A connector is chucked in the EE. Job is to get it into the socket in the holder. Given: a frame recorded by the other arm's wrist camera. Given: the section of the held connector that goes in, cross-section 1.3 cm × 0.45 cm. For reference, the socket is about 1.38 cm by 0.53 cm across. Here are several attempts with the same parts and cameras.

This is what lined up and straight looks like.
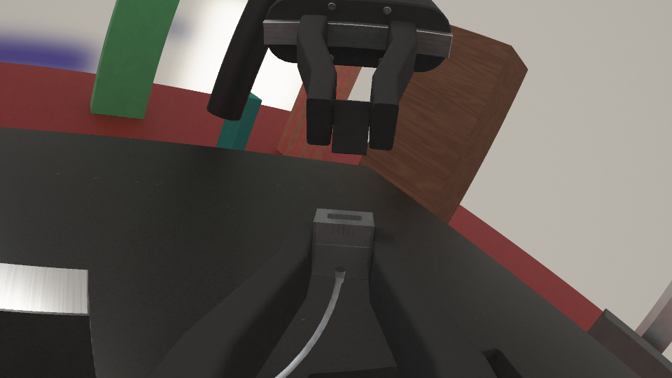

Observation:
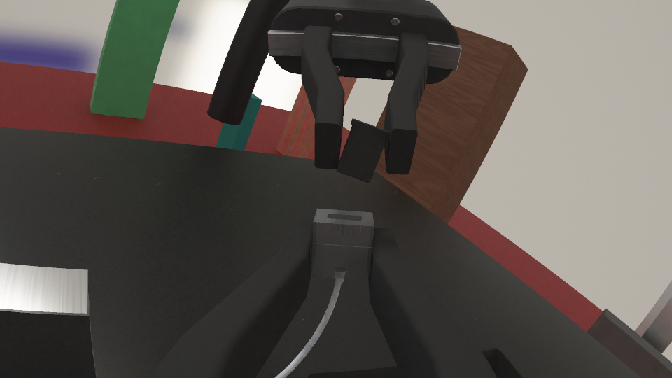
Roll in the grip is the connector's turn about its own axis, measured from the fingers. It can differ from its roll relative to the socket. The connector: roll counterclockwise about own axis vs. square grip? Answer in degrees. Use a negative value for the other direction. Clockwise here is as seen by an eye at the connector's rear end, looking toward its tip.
0
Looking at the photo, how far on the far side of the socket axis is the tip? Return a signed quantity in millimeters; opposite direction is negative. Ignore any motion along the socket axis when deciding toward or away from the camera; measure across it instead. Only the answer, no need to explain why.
-5
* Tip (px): [352, 176]
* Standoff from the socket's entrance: 18 mm

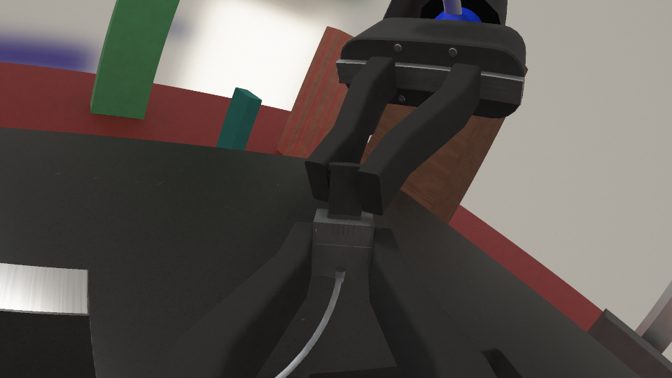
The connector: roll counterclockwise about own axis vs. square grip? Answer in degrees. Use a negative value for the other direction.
+26
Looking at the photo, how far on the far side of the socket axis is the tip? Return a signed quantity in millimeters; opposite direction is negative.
0
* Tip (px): [344, 213]
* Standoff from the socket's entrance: 2 mm
